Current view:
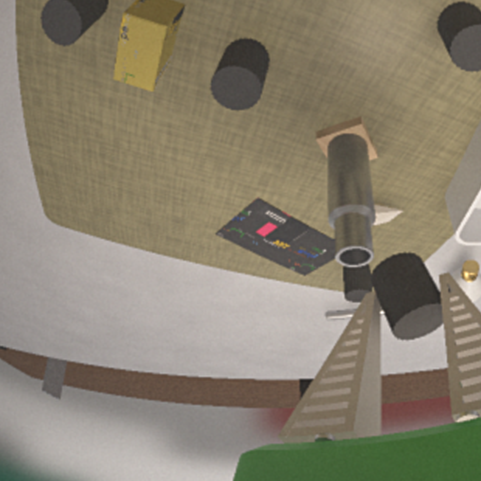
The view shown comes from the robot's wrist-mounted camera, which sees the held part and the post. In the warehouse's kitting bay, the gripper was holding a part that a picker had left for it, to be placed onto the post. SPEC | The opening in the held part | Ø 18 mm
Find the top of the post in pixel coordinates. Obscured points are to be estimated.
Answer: [354, 257]
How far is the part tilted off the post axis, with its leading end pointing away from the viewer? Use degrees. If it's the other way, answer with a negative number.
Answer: 8.5
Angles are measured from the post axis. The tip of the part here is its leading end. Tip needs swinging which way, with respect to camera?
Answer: Toward the camera.
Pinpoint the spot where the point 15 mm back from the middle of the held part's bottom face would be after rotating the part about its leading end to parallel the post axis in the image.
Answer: [401, 305]
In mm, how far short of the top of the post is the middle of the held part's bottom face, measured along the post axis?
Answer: 11.2 mm
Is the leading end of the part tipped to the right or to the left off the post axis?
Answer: left
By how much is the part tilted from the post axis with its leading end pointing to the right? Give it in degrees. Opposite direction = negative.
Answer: -13.5
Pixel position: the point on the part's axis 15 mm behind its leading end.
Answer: [410, 300]
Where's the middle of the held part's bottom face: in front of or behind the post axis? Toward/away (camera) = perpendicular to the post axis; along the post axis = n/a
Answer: in front
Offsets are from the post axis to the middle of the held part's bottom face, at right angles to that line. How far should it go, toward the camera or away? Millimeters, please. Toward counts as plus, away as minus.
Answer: -3.3 mm
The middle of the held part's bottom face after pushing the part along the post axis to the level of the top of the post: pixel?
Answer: [393, 248]
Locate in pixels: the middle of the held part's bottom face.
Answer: [396, 271]
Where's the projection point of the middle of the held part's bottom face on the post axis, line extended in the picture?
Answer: [356, 280]
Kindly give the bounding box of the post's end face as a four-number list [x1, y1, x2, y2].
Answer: [335, 246, 374, 267]
